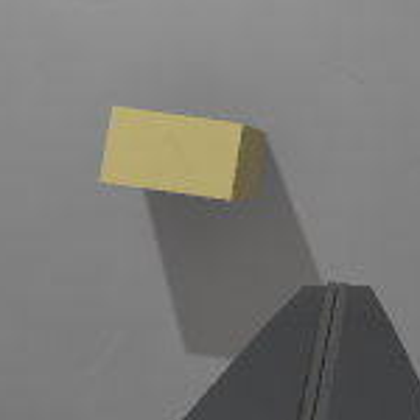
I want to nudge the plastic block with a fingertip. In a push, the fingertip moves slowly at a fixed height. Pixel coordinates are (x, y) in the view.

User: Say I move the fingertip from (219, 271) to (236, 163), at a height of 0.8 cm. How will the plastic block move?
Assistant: It slides, and turns counterclockwise by about 30° (seen from above).
